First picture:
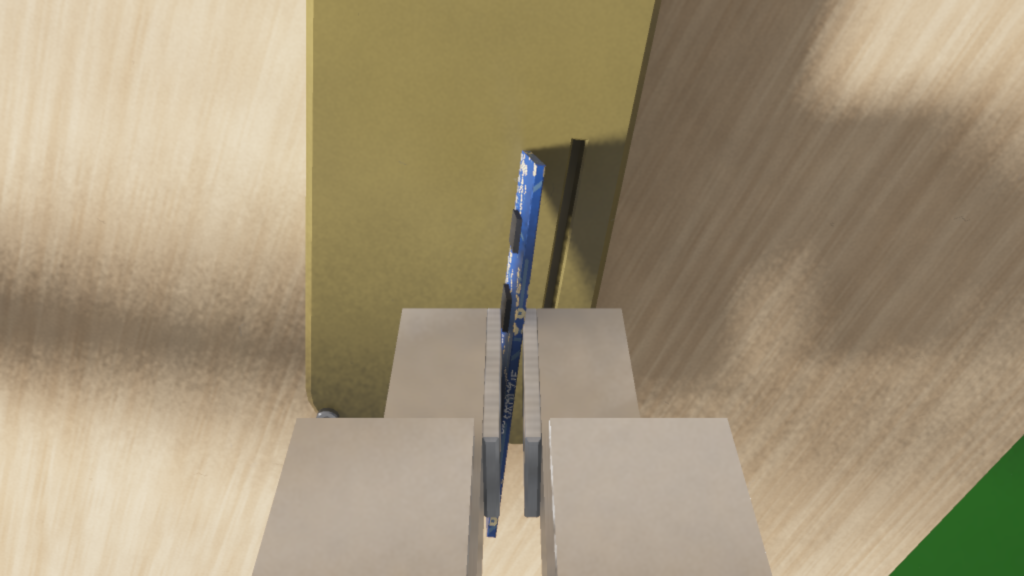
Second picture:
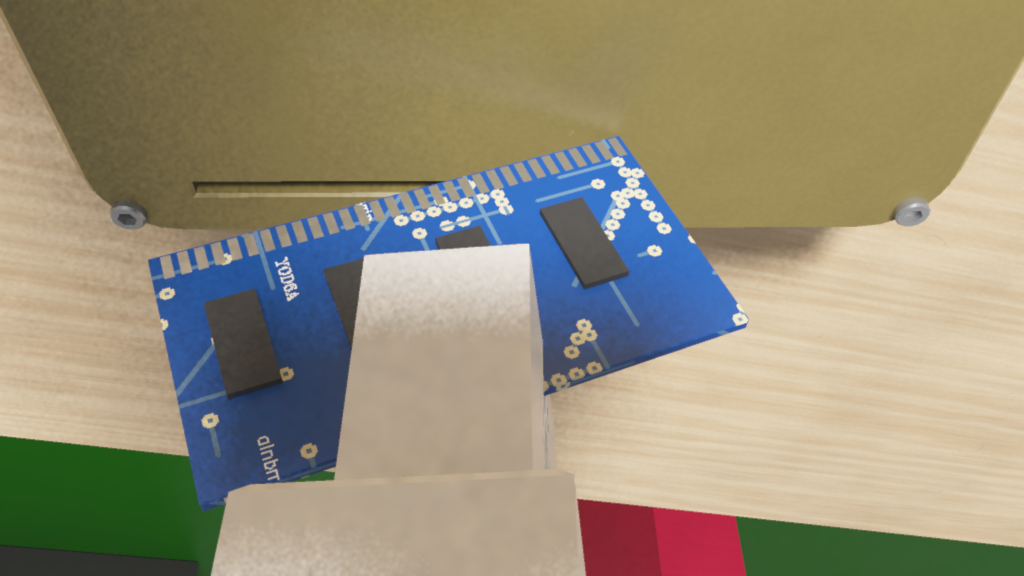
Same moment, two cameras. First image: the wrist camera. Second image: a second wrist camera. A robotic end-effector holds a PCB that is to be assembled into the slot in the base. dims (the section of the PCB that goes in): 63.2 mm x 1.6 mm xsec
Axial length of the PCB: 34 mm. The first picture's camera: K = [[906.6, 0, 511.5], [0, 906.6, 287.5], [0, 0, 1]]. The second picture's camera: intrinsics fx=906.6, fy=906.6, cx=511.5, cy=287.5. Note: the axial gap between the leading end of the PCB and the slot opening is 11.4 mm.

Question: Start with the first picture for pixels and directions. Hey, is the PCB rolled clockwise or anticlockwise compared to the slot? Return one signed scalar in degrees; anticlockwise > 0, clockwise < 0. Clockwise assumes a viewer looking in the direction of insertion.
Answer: -1
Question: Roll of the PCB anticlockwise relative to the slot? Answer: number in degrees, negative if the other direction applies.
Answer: -1
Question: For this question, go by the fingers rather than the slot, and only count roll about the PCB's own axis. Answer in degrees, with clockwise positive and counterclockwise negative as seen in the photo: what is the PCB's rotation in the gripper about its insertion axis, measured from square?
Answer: +7°
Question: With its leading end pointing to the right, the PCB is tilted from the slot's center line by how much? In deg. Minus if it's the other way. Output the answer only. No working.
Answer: -3
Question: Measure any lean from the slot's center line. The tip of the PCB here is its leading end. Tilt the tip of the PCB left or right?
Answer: Right
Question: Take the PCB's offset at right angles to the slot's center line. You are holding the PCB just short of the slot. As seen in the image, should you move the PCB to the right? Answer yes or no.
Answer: Yes
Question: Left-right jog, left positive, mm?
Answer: -10.3 mm
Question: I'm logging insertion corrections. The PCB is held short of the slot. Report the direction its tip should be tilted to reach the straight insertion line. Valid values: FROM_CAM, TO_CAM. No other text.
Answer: TO_CAM
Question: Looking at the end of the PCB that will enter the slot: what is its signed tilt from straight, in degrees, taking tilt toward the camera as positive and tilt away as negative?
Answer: -21°
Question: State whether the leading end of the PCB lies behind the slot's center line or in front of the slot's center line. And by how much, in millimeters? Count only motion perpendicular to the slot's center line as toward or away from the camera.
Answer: 1.3 mm in front
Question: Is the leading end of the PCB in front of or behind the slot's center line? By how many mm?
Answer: 1.3 mm in front
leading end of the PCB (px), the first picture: (505, 309)
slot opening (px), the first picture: (554, 280)
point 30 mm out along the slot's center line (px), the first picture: (564, 369)
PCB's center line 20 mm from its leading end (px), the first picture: (510, 336)
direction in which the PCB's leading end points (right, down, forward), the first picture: [-0.05, -0.21, 0.98]
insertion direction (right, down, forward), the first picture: [-0.02, -0.55, 0.84]
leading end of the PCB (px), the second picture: (399, 196)
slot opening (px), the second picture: (414, 188)
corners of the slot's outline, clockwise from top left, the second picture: (193, 183), (630, 182), (628, 194), (197, 195)
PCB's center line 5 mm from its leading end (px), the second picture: (411, 223)
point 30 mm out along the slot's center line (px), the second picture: (403, 360)
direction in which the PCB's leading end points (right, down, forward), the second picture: [-0.38, -0.73, 0.57]
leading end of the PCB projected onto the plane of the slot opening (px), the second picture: (404, 136)
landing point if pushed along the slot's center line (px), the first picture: (505, 278)
